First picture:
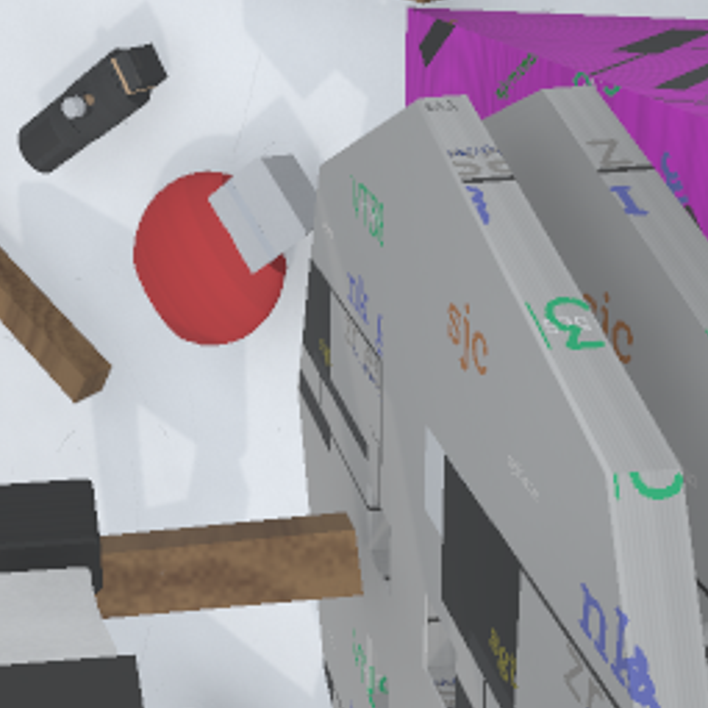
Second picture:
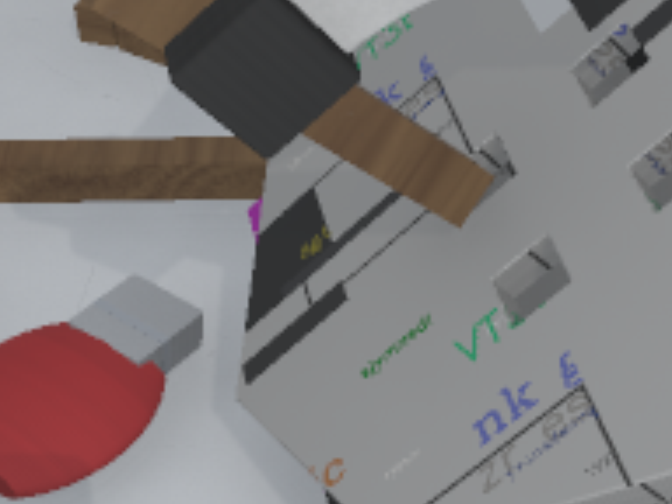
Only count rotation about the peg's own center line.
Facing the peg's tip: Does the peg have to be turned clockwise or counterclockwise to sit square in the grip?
Counterclockwise
